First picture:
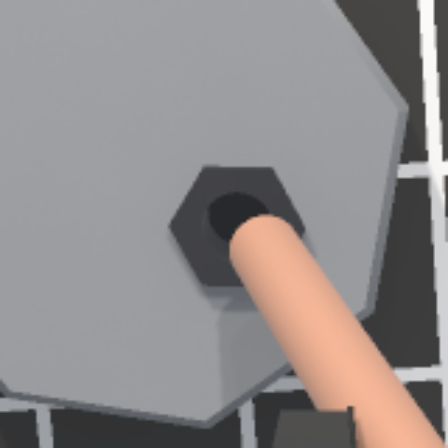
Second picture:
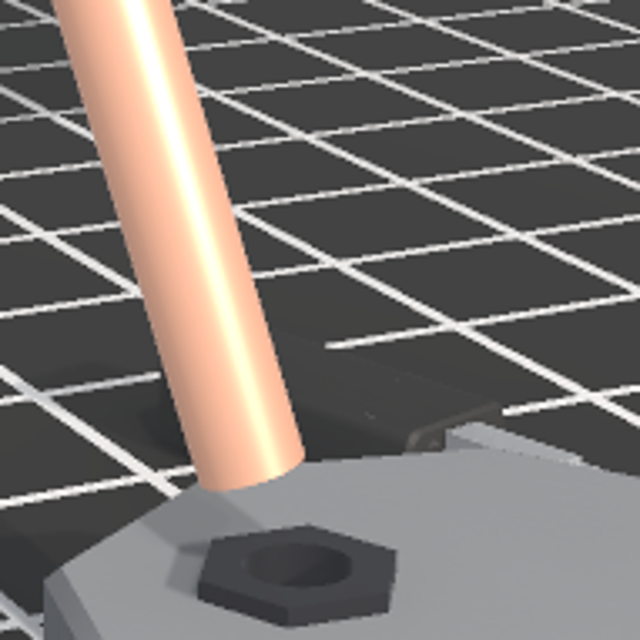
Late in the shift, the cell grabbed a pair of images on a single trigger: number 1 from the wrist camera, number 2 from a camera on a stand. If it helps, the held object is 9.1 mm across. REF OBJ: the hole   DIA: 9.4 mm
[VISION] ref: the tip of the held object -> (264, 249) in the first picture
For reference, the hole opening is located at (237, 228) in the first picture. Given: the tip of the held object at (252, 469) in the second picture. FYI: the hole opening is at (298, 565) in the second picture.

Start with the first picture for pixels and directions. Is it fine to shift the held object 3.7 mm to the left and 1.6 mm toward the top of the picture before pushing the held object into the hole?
Not yet. Tilt the held object's back end 14 deg to the left and 11 deg toward the top of the picture, pivoting on its leading end. Then make that move, and push it straight in.

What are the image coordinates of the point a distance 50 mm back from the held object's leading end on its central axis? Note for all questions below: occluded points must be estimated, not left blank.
(366, 407)

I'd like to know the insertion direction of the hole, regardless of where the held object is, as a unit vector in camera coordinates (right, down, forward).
[0.00, -0.25, 0.97]

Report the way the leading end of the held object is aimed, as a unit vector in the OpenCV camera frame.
[-0.23, -0.43, 0.87]

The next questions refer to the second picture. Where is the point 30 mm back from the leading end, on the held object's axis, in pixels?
(148, 125)

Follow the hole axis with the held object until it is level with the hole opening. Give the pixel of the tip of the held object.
(250, 564)

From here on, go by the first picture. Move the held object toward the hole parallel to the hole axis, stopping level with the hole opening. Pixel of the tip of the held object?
(265, 239)

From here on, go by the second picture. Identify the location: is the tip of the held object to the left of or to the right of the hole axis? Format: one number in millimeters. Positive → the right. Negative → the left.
-4.1

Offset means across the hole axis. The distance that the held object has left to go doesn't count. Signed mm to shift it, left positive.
-4.1 mm
